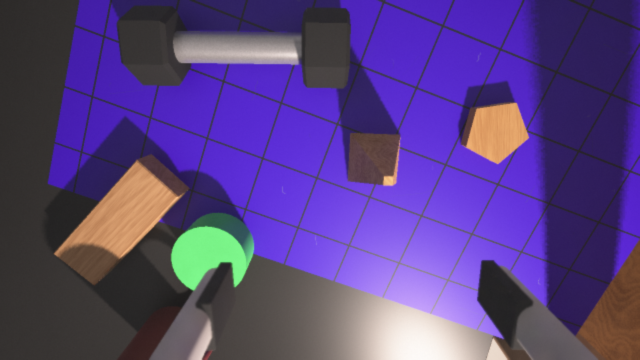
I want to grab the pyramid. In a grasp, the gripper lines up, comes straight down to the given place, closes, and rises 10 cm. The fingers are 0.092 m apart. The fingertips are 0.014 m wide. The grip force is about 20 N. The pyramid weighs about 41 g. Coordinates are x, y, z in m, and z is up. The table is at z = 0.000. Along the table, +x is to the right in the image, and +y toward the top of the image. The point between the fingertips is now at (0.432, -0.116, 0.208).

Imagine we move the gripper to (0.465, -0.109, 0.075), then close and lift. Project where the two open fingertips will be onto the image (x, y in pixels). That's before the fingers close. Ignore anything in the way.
(323, 177) and (449, 175)

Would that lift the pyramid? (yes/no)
yes

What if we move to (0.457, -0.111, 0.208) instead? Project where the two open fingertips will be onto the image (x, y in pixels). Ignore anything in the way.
(300, 270) and (548, 268)

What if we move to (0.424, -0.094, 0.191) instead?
(220, 212) and (445, 210)

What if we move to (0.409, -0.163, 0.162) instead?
(218, 313) and (389, 312)
